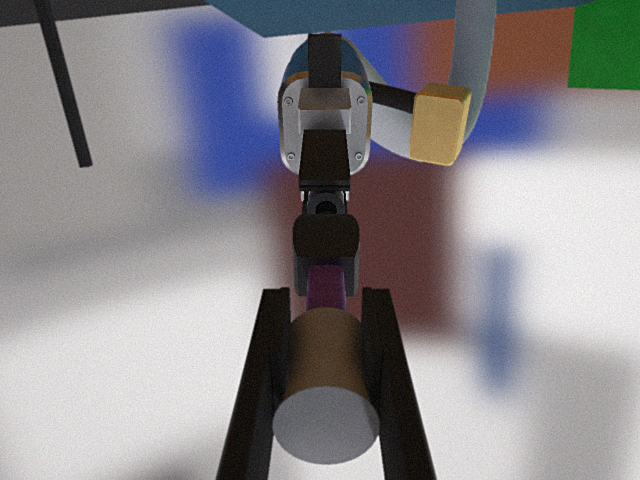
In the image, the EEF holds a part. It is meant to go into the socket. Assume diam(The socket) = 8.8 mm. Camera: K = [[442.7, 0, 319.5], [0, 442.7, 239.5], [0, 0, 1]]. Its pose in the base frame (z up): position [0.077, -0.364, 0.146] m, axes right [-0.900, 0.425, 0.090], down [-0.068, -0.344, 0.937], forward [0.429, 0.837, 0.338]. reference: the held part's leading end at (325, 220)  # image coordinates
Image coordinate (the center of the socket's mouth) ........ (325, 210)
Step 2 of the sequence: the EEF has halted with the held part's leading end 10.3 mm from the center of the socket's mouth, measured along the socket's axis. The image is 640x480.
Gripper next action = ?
It's lined up and straight, so guide it straight in.
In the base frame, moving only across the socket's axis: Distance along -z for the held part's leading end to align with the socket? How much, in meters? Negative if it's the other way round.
0.000
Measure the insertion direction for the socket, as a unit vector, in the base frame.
[0.41, 0.91, -0.08]
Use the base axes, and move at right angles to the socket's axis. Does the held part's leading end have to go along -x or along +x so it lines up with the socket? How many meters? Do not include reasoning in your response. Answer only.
0.000 m
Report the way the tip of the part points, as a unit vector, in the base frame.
[0.41, 0.91, -0.08]
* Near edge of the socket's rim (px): (325, 200)
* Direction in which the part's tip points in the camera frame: [0.01, -0.42, 0.91]
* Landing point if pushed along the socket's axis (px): (325, 210)
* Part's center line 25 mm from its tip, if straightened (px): (325, 248)
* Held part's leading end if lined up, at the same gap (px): (325, 220)
